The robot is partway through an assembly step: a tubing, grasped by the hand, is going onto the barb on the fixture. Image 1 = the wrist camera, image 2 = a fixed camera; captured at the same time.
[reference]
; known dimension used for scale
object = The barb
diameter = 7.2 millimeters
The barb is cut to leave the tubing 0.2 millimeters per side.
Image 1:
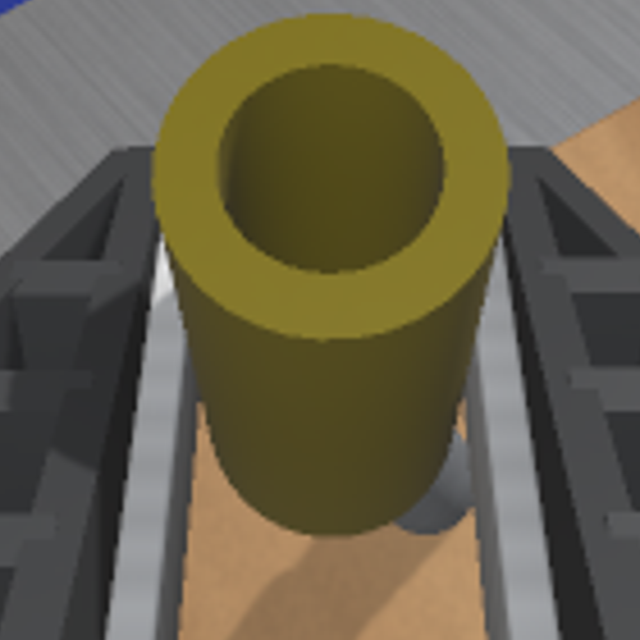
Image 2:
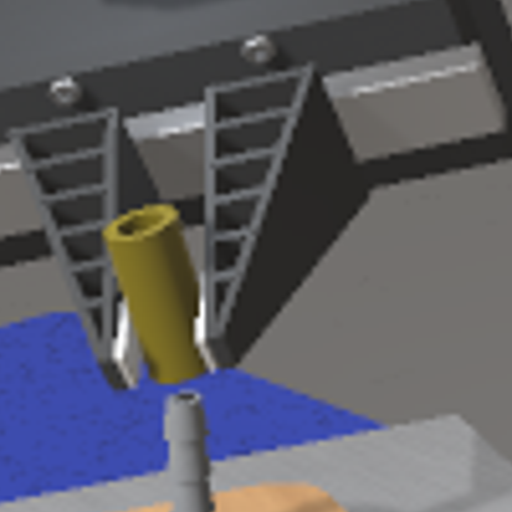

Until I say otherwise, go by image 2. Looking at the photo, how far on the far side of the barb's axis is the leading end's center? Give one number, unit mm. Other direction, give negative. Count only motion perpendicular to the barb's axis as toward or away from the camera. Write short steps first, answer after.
Leading end at (185, 366), barb at (183, 398)
Gap along the axis ≈ 5.3 mm
Pushed straight on, it lands at (188, 398)
Its miss has a component of 0.6 px to the near side
Scale that way ≈ 2.01 px/mm
Offset = 0.6 / 2.01 = 0.3 mm
Answer: -0.3
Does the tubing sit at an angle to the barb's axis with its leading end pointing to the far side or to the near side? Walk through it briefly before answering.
If it were straight, the tubing would be seen about 72° from end-on
It's seen about 66° from end-on
Its rear end leans 72 - 66 = 6° to the near side, so its leading end points to the far side
Answer: far side
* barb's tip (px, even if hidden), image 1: (365, 424)
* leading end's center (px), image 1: (331, 407)
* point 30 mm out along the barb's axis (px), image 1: (222, 298)
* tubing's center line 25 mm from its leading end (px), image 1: (330, 175)
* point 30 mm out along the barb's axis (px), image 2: (169, 217)
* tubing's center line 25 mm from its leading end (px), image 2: (141, 228)
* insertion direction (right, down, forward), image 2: [0.05, 0.99, 0.14]
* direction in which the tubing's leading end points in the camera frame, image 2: [0.23, 0.93, 0.28]
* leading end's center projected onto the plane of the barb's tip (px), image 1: (349, 422)
